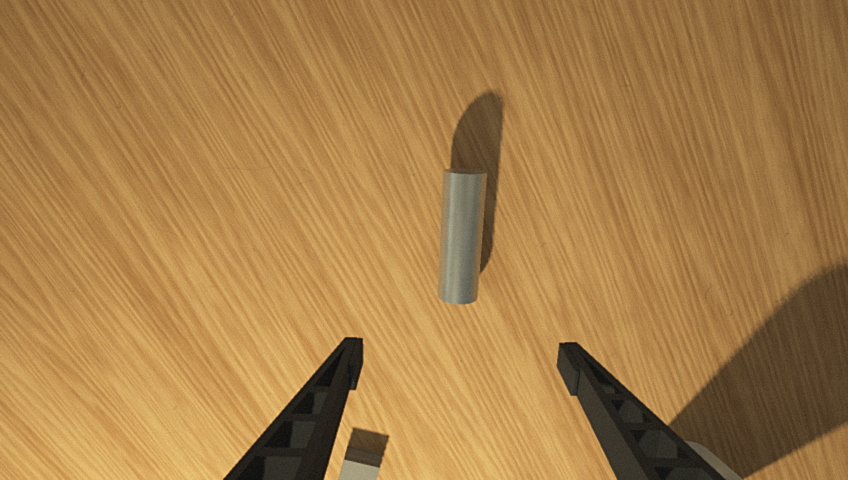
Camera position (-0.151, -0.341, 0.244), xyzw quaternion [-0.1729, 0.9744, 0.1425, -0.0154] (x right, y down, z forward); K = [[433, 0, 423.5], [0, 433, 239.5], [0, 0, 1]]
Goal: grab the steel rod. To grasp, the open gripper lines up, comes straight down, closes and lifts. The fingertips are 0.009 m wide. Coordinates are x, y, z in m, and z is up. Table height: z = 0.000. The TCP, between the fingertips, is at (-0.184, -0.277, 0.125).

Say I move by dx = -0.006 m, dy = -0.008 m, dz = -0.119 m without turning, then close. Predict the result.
It's held firmly, and lifts cleanly.

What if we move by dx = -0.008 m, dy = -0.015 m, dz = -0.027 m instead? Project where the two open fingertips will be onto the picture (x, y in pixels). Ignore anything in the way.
(408, 283) and (574, 287)

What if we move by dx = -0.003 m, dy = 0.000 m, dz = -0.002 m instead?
(372, 349) and (563, 353)

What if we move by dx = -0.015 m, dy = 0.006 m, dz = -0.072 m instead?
(412, 290) and (538, 293)

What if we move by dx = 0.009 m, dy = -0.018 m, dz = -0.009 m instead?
(358, 279) and (548, 283)
